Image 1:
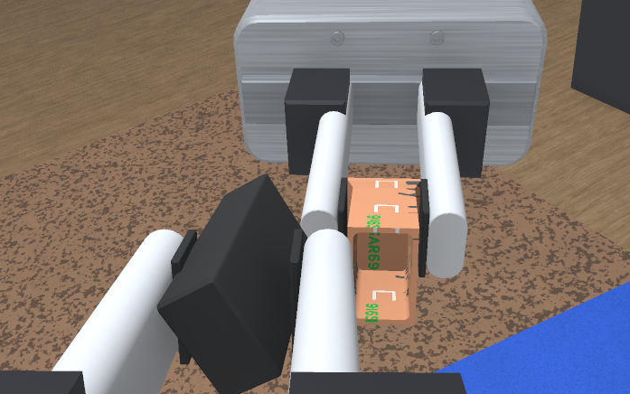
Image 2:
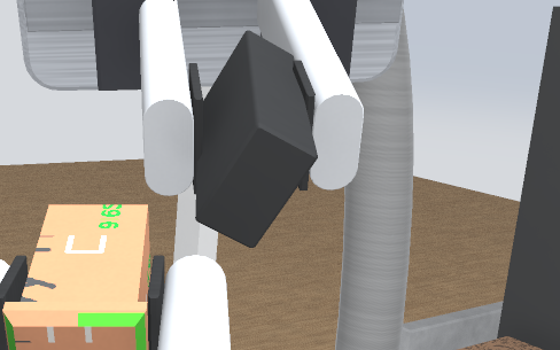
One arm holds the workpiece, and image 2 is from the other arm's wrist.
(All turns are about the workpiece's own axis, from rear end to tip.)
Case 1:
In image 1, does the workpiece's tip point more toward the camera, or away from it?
Away
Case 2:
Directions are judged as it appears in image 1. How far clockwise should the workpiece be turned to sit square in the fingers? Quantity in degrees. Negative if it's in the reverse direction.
29.9
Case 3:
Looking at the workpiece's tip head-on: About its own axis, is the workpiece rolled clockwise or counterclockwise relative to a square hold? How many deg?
Clockwise, 29.9°
